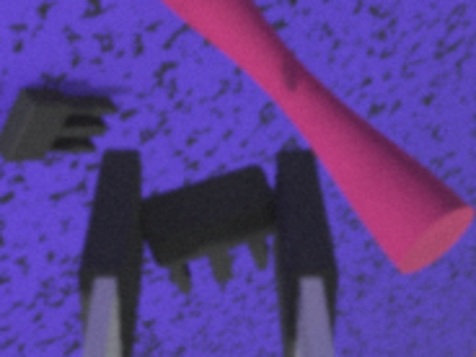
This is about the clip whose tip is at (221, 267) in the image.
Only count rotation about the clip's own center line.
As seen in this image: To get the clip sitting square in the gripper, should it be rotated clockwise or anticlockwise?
clockwise

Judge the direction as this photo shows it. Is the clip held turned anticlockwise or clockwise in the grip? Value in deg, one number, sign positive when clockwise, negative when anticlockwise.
-16.6

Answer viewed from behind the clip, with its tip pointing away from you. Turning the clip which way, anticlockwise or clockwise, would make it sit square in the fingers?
clockwise
